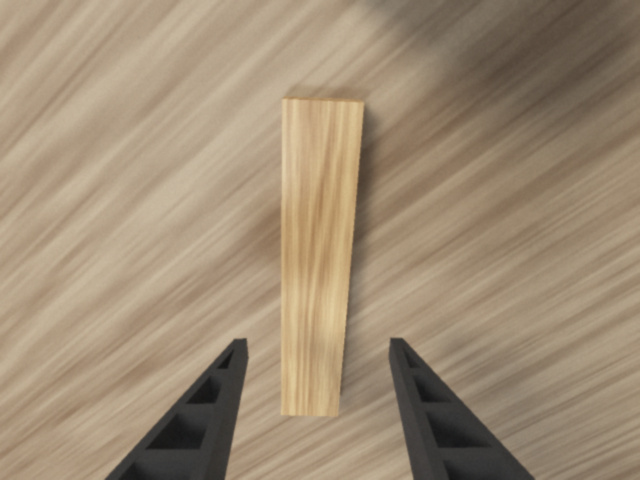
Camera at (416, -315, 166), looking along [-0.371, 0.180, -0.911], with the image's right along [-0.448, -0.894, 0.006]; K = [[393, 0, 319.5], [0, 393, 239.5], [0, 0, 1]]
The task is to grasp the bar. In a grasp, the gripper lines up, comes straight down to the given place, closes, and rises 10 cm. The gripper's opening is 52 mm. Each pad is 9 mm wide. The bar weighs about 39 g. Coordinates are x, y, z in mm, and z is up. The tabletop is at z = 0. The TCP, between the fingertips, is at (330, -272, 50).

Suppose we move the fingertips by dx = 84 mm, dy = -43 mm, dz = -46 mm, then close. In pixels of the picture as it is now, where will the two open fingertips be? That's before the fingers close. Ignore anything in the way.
(249, 67) and (387, 67)

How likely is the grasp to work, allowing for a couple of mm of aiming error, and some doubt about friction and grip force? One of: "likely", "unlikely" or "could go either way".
unlikely

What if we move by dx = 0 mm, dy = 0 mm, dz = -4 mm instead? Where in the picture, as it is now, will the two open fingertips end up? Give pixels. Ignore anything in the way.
(249, 341) and (387, 340)

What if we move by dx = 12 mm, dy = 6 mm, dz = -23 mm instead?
(229, 297) and (355, 296)
